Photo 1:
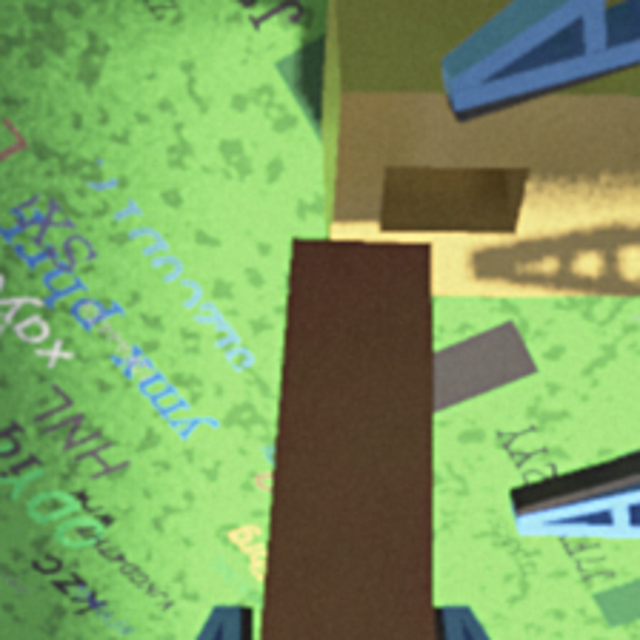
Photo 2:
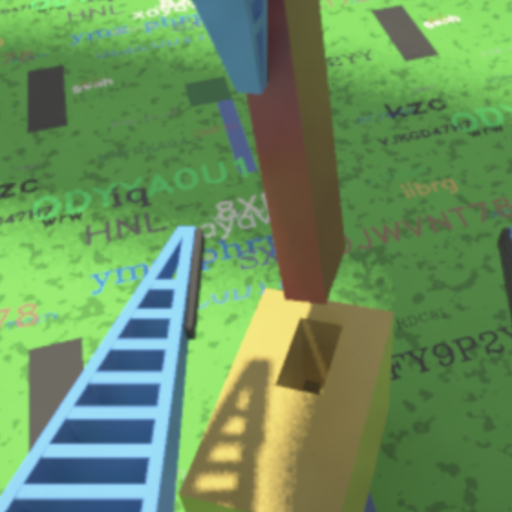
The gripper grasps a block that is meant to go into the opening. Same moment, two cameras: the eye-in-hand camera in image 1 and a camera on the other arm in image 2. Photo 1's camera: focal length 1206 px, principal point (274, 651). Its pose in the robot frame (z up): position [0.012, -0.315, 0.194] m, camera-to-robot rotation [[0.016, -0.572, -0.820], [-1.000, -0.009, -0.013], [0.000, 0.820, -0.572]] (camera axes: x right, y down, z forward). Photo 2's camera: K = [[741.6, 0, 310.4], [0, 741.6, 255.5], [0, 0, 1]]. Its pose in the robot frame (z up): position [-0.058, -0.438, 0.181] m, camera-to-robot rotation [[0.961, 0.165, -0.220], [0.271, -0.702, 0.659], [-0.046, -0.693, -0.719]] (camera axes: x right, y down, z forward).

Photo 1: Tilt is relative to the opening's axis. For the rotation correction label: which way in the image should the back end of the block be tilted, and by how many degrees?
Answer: Right, 4°

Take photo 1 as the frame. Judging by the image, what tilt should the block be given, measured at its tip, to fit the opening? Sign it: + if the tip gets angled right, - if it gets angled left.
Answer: -4°

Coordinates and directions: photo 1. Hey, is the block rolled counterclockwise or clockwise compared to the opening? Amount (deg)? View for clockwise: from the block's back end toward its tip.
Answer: 1° counterclockwise

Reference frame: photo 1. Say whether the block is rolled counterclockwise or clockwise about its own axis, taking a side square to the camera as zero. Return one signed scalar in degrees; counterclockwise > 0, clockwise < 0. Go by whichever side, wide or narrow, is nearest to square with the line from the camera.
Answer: -2

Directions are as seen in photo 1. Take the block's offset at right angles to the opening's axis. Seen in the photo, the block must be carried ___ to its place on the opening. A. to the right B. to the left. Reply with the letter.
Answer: A

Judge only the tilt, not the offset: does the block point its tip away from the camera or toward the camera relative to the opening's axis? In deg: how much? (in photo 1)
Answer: 4° toward
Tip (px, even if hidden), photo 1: (360, 262)
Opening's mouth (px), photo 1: (452, 201)
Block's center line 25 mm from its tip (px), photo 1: (354, 400)
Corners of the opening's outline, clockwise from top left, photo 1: (385, 166), (530, 168), (516, 234), (378, 232)
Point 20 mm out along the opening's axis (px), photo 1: (465, 292)
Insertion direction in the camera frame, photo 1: [0.00, -0.82, 0.57]
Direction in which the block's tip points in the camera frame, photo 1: [0.06, -0.86, 0.50]
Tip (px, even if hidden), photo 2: (316, 276)
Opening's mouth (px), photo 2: (310, 354)
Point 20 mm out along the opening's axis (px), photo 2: (305, 297)
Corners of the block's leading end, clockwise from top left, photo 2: (310, 250), (341, 253), (323, 304), (290, 300)
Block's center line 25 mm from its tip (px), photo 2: (304, 188)
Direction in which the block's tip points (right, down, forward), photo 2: [0.11, 0.75, 0.66]
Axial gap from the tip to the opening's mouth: 11.8 mm
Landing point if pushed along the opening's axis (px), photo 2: (318, 309)
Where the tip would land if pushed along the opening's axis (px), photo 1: (356, 210)

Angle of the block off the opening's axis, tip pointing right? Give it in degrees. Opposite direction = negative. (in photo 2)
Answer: 3

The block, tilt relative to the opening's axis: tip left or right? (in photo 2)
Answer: Right
